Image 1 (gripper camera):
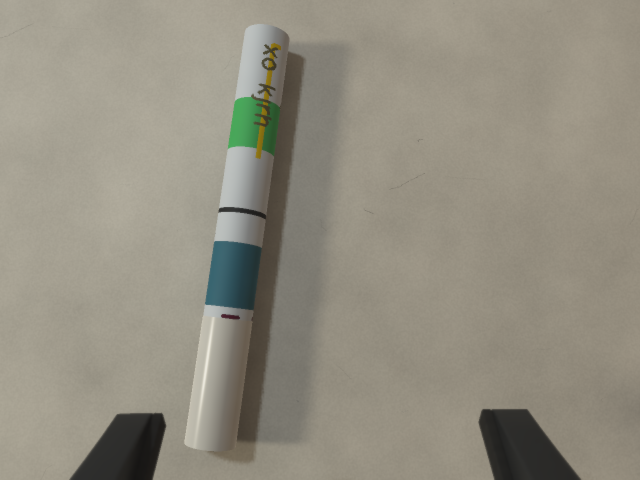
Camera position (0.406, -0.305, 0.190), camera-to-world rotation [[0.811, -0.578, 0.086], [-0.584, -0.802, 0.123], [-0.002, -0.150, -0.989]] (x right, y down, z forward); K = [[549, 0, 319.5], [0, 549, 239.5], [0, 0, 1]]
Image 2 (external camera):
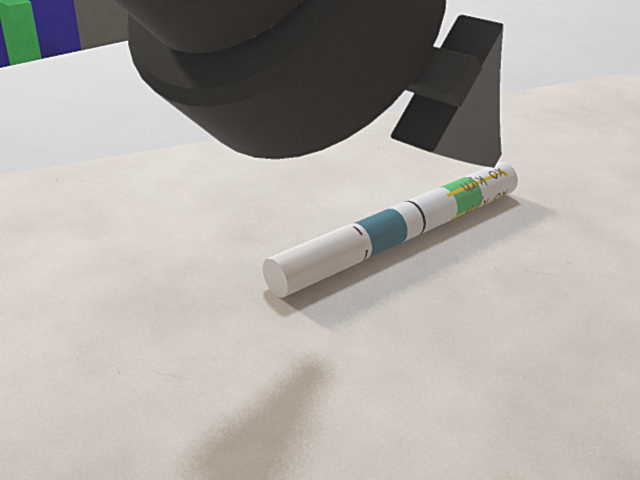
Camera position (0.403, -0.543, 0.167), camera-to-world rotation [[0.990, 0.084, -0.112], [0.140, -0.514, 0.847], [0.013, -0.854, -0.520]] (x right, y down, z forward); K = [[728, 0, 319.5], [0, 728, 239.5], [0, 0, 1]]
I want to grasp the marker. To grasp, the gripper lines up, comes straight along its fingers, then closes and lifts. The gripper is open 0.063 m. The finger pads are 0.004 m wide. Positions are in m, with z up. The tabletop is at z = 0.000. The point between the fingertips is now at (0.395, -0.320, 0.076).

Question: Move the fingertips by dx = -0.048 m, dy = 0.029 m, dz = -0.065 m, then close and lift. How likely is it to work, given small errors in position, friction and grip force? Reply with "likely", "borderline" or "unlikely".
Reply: borderline

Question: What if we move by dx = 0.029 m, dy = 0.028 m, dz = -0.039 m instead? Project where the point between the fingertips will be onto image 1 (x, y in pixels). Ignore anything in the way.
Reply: (346, 248)

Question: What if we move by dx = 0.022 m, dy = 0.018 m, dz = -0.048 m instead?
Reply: (346, 291)

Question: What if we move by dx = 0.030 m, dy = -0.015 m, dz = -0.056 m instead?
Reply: (433, 367)

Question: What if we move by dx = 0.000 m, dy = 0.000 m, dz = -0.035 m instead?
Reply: (322, 394)
